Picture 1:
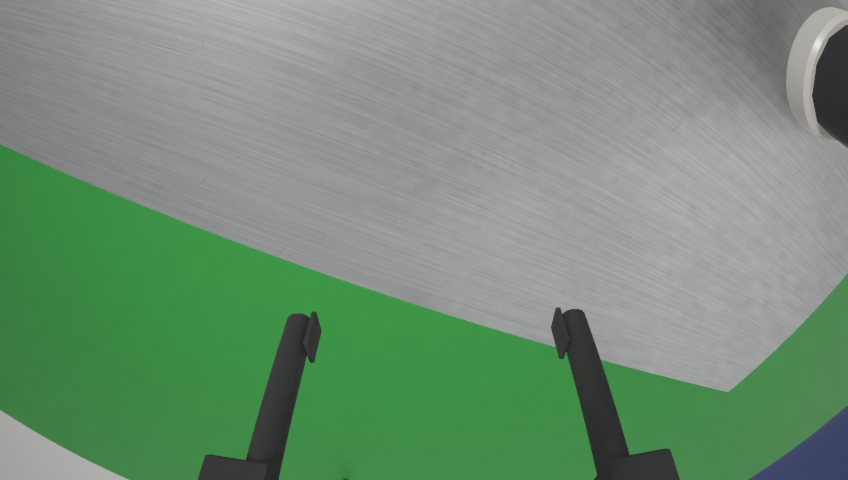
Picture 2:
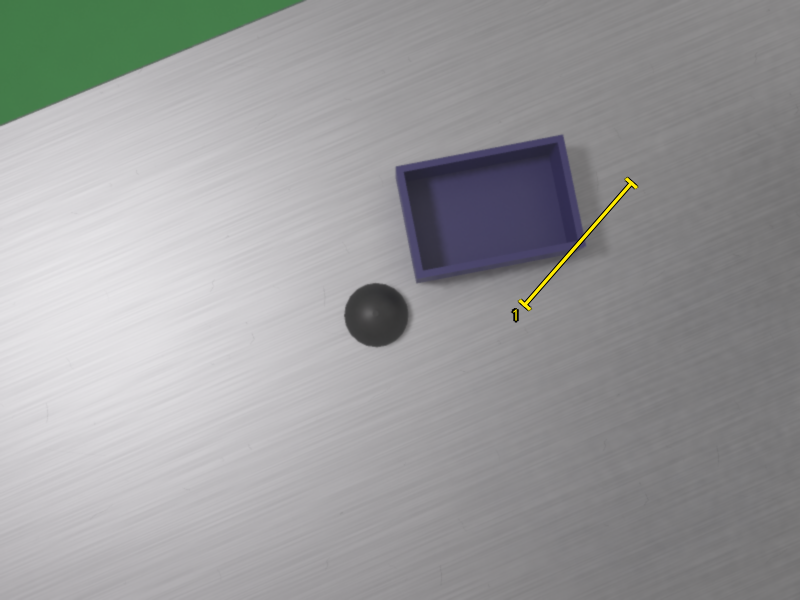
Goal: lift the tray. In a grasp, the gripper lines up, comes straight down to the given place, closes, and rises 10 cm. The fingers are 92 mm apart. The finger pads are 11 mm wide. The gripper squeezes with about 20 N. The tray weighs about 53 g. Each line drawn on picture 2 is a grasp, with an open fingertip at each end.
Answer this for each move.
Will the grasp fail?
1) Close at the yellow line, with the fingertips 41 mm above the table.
Yes.
